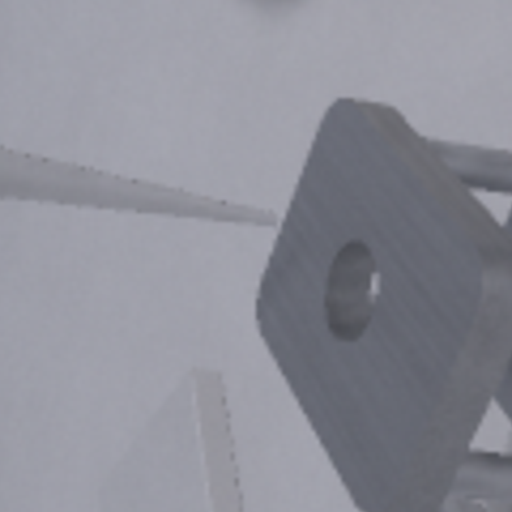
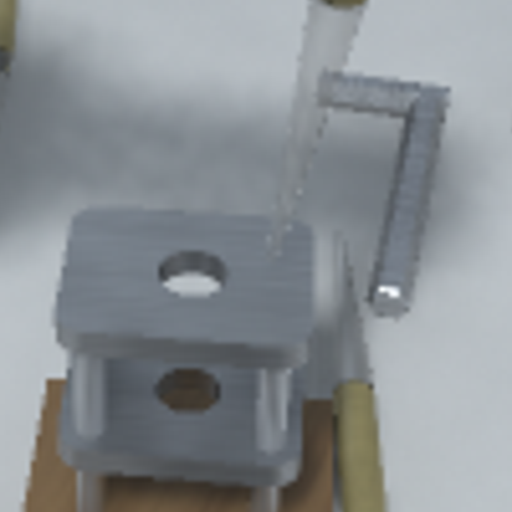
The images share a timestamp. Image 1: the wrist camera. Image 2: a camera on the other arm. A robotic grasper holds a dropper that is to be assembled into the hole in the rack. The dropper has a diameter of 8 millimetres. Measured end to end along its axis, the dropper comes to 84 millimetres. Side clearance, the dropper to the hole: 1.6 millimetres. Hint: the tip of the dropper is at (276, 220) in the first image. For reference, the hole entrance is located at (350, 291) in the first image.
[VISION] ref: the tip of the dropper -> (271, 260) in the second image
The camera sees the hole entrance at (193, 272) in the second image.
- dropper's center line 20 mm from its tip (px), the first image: (103, 190)
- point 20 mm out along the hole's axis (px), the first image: (173, 266)
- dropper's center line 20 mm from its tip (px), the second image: (297, 159)
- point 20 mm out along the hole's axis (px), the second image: (196, 175)
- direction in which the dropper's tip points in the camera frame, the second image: [-0.11, 0.79, 0.60]
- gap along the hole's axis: 5 mm
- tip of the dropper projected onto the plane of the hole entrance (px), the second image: (269, 282)
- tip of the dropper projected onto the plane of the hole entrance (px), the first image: (313, 226)
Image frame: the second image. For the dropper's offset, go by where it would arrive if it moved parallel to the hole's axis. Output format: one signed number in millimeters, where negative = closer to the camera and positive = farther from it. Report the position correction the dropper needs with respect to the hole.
1
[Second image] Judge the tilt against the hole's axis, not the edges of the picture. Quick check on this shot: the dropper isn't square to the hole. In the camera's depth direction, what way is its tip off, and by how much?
Toward the camera, 2°
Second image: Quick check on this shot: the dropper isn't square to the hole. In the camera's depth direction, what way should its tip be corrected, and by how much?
Away from the camera, 2°
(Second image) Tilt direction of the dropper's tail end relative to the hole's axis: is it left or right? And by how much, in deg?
right, 8°
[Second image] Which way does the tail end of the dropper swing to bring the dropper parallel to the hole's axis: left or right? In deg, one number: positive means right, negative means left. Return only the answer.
-8
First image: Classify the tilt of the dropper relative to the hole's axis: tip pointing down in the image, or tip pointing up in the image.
down
